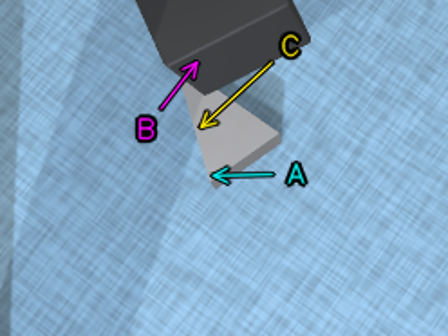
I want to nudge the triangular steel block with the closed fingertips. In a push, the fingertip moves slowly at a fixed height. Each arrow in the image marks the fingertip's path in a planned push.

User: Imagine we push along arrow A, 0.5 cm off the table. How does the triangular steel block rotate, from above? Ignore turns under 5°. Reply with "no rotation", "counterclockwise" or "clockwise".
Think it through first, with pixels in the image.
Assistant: The push goes from (272, 174) to (213, 175).
In the image, it goes mostly left.
The center of mass is at (223, 129).
The push's line passes below the center of mass.
Pushing left, below the center of mass, turns it clockwise.
Answer: clockwise
